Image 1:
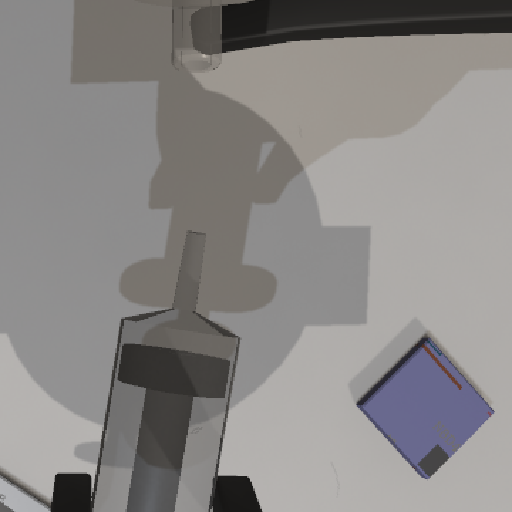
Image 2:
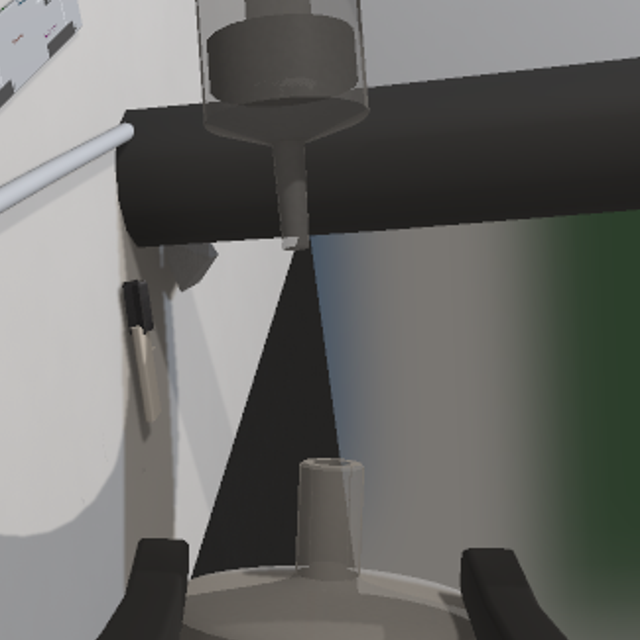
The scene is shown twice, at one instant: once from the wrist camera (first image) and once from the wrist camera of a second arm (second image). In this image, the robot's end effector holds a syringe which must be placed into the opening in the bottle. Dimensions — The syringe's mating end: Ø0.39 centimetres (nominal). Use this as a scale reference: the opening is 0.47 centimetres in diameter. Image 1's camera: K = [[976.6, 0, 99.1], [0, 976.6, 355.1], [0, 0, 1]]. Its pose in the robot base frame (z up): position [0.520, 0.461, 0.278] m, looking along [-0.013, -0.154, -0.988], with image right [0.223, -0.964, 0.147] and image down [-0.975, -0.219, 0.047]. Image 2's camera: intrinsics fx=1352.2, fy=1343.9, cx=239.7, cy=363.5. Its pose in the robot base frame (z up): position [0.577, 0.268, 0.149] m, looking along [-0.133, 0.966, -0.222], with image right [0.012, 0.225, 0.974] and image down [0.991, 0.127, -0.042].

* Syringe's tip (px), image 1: (196, 232)
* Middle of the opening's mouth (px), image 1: (196, 65)
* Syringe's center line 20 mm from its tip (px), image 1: (176, 352)
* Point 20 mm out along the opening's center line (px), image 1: (194, 189)
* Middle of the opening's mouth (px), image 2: (332, 462)
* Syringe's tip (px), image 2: (296, 248)
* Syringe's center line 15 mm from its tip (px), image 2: (286, 126)
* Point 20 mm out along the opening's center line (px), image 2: (338, 299)
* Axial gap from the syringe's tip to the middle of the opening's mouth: 26.1 mm
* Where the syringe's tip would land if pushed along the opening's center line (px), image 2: (288, 461)
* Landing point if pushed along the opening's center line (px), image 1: (199, 76)
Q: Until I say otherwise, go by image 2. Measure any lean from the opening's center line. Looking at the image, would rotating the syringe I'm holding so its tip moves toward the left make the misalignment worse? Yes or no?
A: No
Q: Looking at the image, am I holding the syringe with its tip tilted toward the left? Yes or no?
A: No
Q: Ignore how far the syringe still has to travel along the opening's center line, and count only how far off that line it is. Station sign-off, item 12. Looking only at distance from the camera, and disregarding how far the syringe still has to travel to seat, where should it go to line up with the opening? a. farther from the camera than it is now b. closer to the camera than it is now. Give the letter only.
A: a
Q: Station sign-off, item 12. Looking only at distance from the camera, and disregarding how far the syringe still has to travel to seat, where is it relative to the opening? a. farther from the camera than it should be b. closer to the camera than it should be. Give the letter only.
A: b
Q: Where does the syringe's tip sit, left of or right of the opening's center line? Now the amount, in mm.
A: Left, 5.4 mm
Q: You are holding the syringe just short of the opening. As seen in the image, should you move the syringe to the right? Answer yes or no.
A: Yes
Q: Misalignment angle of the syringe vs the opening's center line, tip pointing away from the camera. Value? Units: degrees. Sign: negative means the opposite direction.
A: -8.2
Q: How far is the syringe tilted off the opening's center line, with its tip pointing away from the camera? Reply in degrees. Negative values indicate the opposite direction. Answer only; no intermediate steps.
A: -8.2
